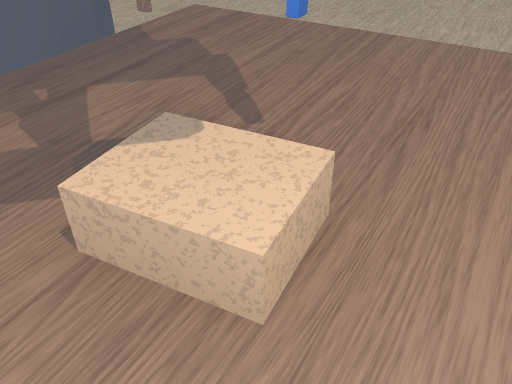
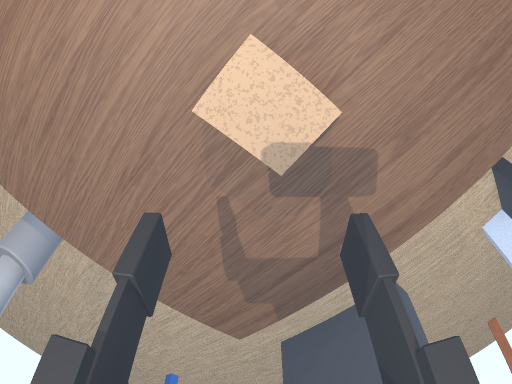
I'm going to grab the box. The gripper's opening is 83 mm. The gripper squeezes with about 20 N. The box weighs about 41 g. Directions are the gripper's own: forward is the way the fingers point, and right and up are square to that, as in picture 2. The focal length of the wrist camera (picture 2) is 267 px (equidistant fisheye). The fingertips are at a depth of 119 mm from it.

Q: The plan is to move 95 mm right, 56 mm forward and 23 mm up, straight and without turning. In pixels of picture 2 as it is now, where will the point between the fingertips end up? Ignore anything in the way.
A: (402, 149)

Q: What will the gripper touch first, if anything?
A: Nothing

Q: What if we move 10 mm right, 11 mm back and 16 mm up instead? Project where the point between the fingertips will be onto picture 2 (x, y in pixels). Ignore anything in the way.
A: (281, 224)

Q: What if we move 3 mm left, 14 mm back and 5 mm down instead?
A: (249, 268)

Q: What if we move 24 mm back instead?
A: (255, 278)

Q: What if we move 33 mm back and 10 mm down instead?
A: (255, 311)

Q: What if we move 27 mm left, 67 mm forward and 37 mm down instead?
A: (219, 215)

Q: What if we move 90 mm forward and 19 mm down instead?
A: (256, 177)

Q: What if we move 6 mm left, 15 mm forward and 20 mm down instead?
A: (244, 246)

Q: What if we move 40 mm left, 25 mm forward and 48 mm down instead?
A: (193, 266)
